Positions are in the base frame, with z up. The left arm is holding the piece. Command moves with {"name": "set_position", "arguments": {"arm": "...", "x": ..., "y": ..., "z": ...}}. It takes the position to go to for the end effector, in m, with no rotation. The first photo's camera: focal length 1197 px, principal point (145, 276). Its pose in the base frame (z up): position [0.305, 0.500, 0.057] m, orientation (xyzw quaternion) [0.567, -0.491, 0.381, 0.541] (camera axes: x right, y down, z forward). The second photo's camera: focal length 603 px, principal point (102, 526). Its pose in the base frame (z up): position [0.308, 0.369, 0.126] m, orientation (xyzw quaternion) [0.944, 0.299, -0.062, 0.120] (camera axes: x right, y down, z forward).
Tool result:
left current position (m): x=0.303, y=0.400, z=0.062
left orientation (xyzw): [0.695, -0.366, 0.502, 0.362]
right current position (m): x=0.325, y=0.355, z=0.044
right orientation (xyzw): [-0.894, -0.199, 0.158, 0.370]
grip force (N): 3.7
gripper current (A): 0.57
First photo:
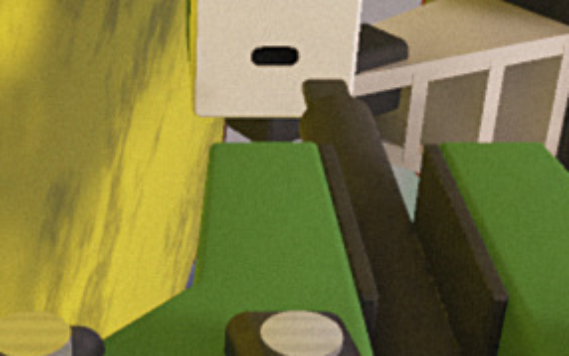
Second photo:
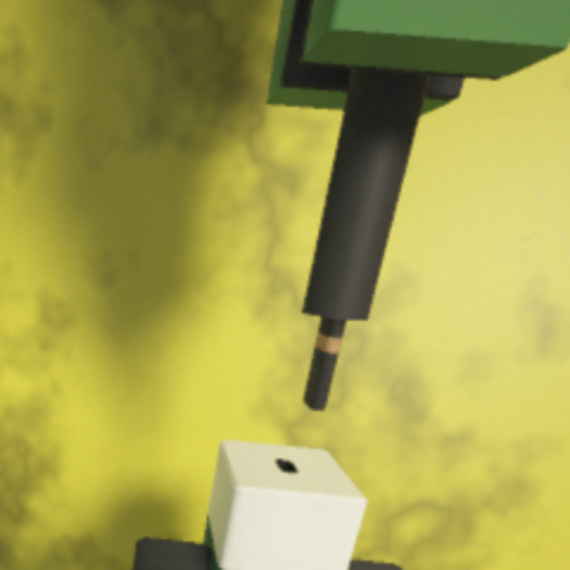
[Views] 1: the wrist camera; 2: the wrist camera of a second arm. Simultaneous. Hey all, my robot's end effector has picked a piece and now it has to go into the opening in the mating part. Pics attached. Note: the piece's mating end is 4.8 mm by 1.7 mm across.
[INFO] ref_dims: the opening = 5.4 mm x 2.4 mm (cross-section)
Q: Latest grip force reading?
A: 3.7 N
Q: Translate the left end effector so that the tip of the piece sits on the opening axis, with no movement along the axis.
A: {"name": "set_position", "arguments": {"arm": "left", "x": 0.302, "y": 0.400, "z": 0.058}}
